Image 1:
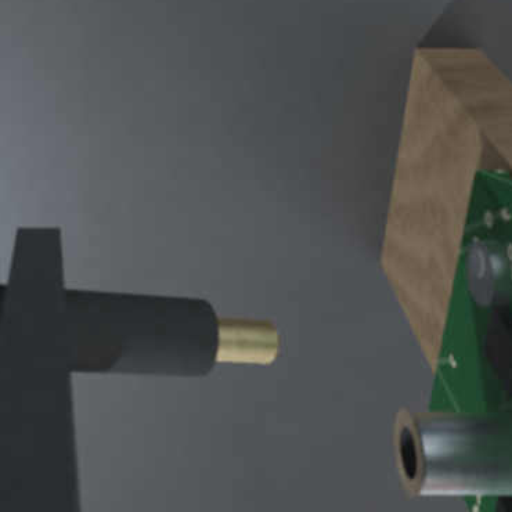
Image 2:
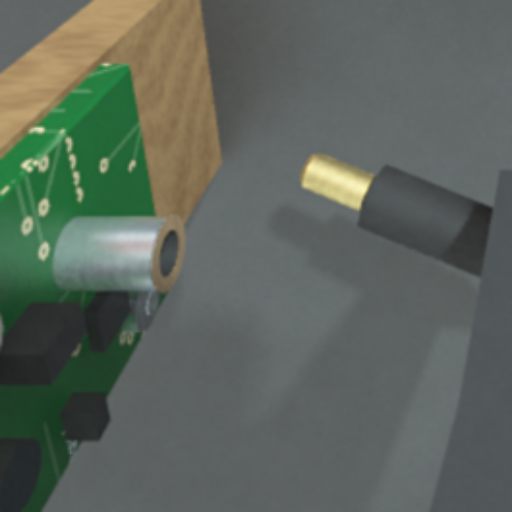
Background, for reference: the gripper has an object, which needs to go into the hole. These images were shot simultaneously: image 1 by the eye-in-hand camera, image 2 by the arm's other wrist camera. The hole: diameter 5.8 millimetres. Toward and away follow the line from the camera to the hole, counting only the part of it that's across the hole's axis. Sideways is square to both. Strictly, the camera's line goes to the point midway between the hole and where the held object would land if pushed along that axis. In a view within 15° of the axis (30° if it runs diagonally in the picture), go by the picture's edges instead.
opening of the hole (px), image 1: (408, 452)
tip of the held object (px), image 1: (271, 341)
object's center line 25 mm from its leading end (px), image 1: (103, 331)
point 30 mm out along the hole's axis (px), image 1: (156, 453)
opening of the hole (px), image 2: (169, 253)
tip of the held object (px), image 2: (307, 168)
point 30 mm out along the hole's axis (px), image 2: (404, 253)
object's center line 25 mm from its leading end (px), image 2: (460, 231)
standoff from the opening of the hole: 12.6 mm
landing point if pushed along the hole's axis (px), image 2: (221, 167)
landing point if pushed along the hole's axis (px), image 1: (363, 341)
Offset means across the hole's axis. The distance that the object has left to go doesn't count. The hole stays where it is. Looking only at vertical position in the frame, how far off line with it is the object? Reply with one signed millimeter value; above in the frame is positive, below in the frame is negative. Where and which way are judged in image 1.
+13.0 mm
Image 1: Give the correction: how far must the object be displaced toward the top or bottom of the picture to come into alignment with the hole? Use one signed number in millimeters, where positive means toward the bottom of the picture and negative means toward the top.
+13.0 mm
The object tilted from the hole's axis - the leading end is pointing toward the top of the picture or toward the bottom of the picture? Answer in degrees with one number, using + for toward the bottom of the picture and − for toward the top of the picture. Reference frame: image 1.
+1.6
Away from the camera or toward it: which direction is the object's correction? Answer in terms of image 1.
Toward the camera.
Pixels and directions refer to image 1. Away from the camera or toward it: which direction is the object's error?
Away from the camera.
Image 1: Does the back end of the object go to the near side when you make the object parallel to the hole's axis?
no
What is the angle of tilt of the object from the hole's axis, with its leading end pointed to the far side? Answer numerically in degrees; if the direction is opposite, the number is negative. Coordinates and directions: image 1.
+20.9
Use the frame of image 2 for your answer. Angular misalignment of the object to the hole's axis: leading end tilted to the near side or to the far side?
far side
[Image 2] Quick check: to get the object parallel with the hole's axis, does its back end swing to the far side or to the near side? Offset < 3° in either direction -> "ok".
ok
